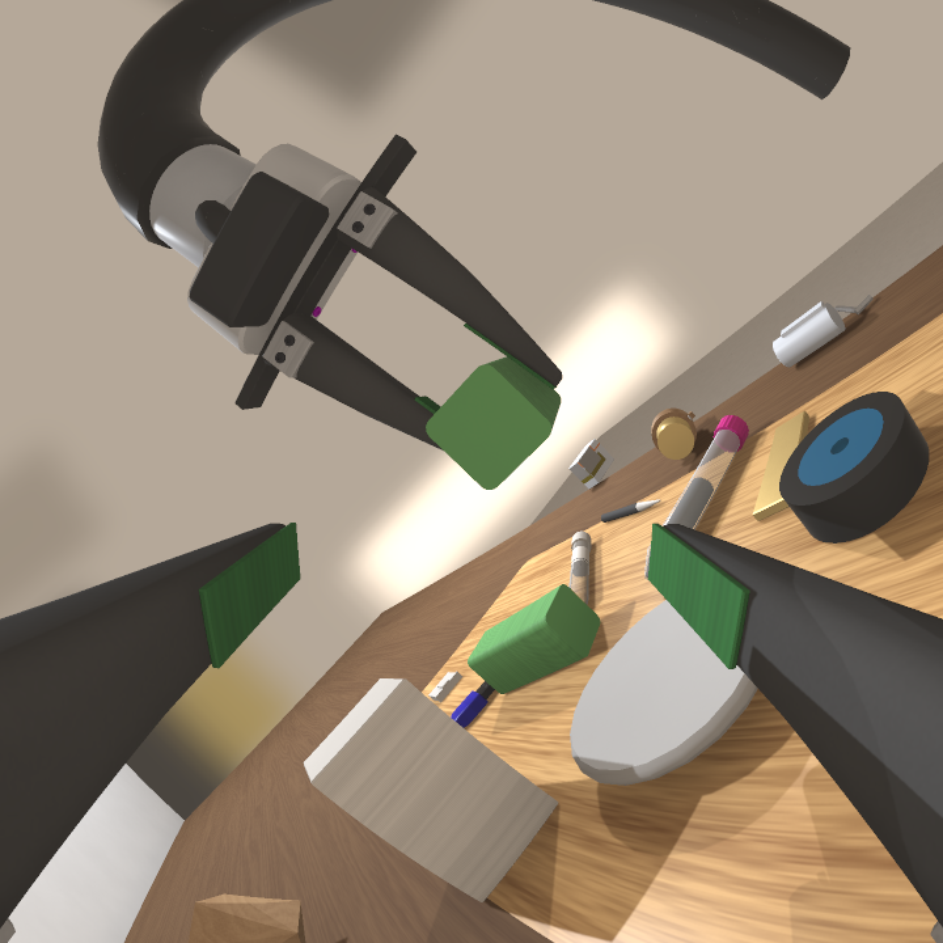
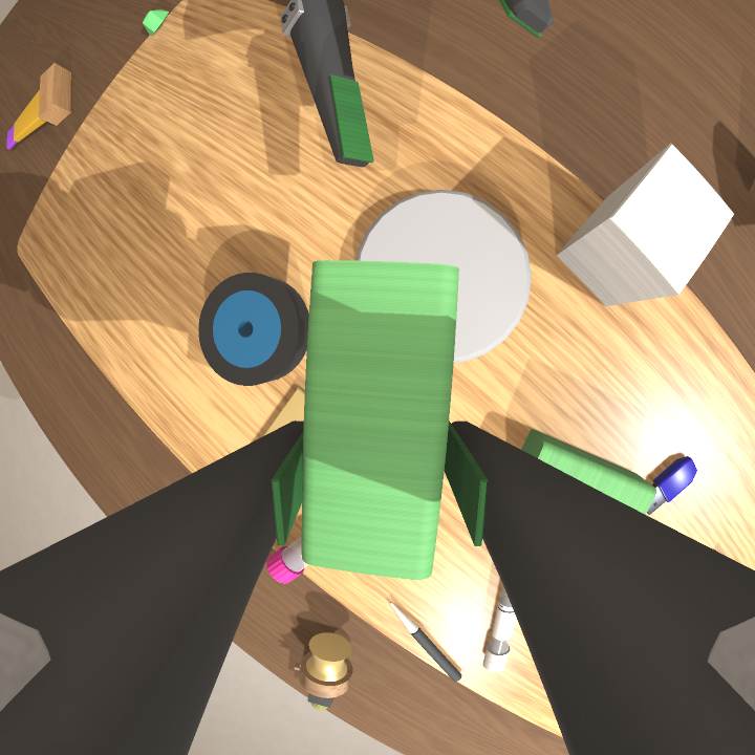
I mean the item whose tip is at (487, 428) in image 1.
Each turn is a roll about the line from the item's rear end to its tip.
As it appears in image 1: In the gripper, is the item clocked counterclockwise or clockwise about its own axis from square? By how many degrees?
9° clockwise
